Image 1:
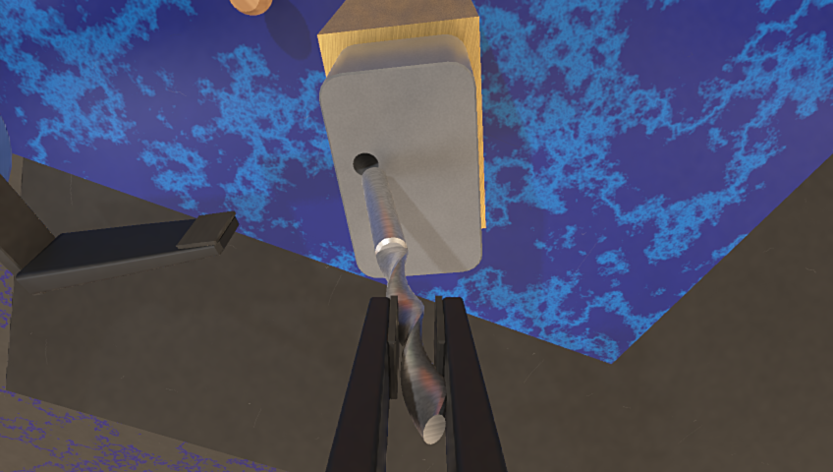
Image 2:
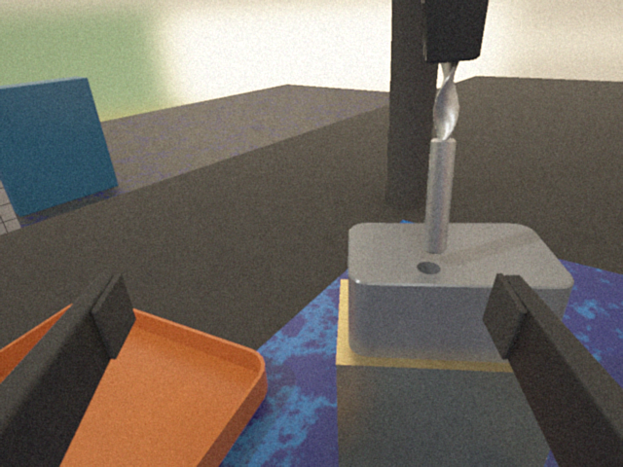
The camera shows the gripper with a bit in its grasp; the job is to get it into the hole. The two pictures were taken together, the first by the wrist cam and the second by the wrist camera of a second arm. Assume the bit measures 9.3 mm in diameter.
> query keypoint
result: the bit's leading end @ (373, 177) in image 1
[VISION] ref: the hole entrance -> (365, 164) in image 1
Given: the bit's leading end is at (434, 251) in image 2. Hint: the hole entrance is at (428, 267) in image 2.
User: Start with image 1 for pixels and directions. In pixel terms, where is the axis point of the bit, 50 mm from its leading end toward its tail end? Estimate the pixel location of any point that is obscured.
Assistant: (393, 260)

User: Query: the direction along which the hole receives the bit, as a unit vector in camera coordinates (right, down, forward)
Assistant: [0.02, -0.57, 0.82]

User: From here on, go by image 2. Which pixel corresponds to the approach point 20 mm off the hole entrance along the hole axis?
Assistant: (432, 225)

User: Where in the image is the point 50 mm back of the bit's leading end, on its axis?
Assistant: (444, 129)

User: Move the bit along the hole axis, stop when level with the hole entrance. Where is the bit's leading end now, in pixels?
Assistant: (432, 263)

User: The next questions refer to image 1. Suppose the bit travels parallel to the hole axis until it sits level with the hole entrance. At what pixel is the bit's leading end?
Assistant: (375, 169)

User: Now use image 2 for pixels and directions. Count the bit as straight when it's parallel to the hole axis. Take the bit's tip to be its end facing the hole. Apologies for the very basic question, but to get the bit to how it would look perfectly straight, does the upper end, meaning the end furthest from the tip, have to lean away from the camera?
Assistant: No

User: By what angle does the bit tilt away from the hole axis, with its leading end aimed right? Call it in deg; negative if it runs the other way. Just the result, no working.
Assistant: 1.4

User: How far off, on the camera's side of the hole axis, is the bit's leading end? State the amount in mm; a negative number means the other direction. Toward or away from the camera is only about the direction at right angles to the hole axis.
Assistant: -3.7

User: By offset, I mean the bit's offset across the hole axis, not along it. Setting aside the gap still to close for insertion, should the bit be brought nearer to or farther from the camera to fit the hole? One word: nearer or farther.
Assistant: nearer

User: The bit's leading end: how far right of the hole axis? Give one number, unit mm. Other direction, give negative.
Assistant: 1.6

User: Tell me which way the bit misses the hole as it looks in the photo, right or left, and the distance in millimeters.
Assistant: Right, 1.6 millimeters

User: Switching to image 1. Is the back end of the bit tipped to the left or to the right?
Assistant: right

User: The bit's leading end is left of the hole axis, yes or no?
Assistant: No

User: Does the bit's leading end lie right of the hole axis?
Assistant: Yes
